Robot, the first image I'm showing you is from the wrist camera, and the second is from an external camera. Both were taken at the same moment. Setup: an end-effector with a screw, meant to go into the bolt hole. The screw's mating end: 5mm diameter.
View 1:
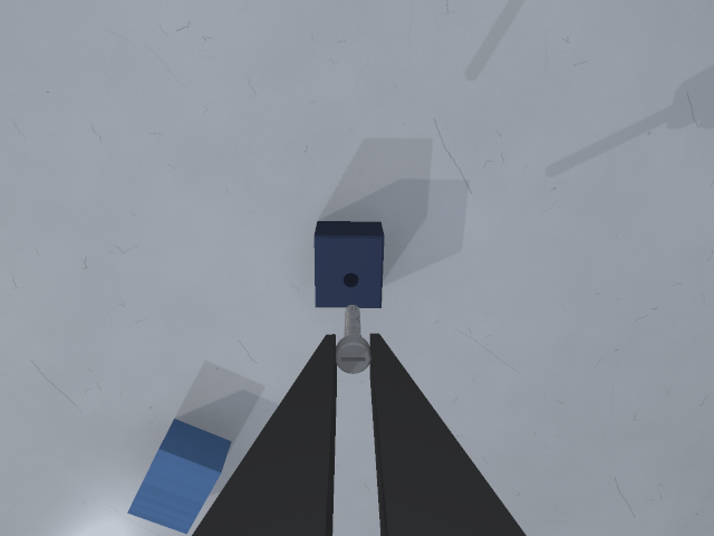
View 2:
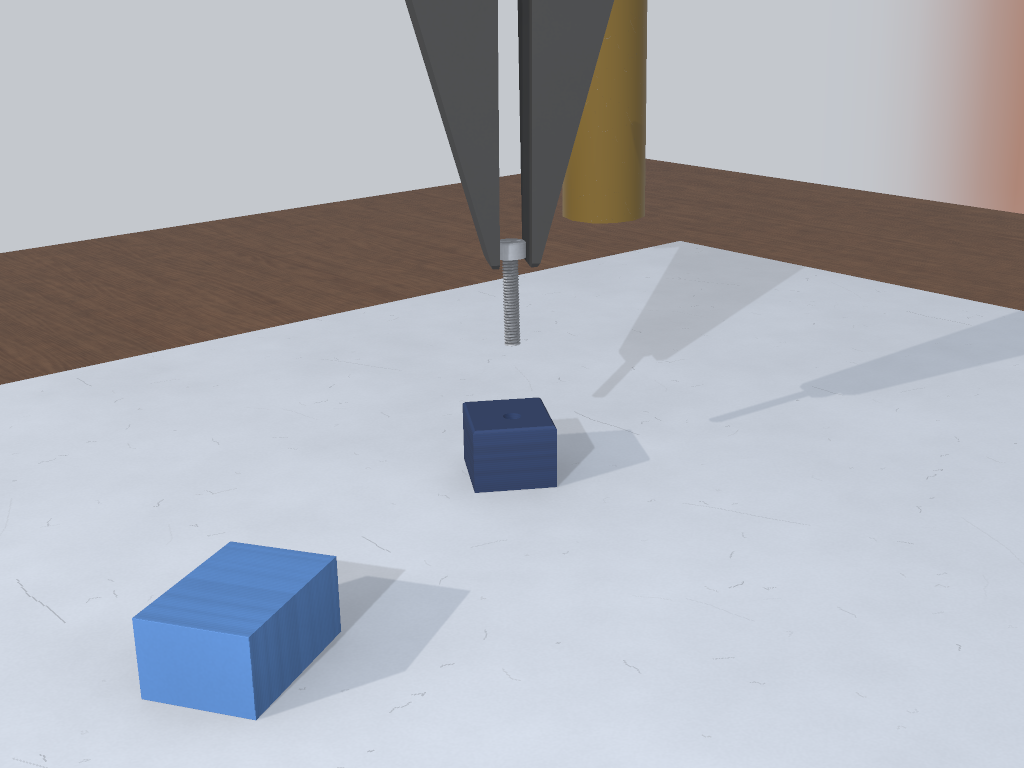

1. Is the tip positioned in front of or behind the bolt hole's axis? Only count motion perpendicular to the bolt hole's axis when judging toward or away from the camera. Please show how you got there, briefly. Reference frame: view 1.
View 1: tip at (352, 311), bolt hole at (351, 280)
View 2: tip at (512, 344), bolt hole at (512, 416)
Let g be the gap along the axis, d the offset away from view 1's camera, and s the offset to the right in view 1
s ≈ 0.3 mm
In view 1 it looks 10.1 mm out along the axis: 0.38 g + 0.92 d = 10.1
In view 2 it looks 21.6 mm out along the axis: 0.94 g - 0.33 d + 0.06 s = 21.6
Solving: g = 23.4 mm, d = 1.3 mm
Final answer: Behind
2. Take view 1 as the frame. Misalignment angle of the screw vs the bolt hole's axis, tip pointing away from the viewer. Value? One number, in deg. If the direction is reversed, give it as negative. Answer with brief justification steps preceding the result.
Tip at (352, 311)
30 mm back along its center line: (353, 356)
If it were straight, that would be at (353, 360)
The difference has a component of 3.9 px toward the viewer
At about 3.21 px/mm, that's 3.9 / 3.21 = 1.2 mm
Its back end leans asin(1.2 / 30) = 2° that way, so its tip points away from the viewer
Final answer: 2
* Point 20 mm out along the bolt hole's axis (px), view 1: (351, 303)
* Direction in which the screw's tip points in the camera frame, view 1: [-0.01, -0.33, 0.94]
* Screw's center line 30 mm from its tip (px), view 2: (509, 245)
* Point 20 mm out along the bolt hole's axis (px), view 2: (511, 353)
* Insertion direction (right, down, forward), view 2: [0.02, 0.95, 0.31]
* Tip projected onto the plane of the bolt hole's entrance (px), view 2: (513, 417)
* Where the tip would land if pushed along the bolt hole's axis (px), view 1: (351, 283)
